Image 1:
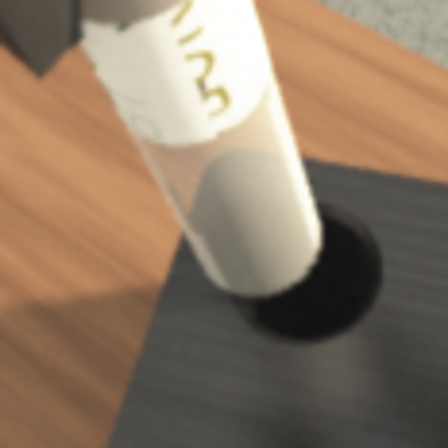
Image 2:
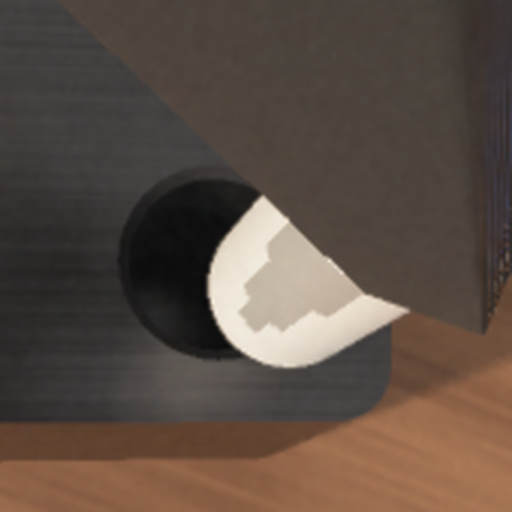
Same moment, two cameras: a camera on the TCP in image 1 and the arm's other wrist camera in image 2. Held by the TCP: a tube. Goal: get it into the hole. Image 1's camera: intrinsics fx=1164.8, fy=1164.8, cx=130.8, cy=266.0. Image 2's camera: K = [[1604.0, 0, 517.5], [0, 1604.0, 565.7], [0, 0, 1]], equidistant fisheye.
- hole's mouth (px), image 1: (304, 272)
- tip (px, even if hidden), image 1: (259, 241)
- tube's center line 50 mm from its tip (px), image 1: (197, 97)
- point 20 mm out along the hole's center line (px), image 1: (287, 224)
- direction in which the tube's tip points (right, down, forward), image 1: [0.27, 0.40, 0.88]
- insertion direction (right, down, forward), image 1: [0.27, 0.39, 0.88]
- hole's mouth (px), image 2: (218, 261)
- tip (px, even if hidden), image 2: (286, 289)
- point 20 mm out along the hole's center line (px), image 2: (244, 228)
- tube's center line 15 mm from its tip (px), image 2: (312, 268)
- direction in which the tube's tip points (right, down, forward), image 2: [-0.36, 0.02, 0.93]
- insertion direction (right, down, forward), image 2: [-0.35, 0.02, 0.94]
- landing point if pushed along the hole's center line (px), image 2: (286, 289)
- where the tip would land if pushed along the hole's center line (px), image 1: (259, 242)

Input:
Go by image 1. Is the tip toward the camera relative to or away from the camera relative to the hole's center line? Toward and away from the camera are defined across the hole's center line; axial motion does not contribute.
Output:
away

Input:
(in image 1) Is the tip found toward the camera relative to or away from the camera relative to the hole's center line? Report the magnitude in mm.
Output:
away, 8.6 mm

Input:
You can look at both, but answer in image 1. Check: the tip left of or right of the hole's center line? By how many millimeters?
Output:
left, 5.5 mm

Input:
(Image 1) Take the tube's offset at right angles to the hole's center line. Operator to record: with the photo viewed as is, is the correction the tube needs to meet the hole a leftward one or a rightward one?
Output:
Rightward

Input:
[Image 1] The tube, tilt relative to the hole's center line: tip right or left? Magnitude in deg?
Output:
right, 0.2°

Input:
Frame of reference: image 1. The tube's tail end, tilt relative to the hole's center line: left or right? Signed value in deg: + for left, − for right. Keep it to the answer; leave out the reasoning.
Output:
0.2

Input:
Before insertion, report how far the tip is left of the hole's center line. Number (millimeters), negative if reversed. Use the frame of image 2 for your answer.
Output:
-9.6

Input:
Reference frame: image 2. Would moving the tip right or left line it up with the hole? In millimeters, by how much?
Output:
left, 9.6 mm
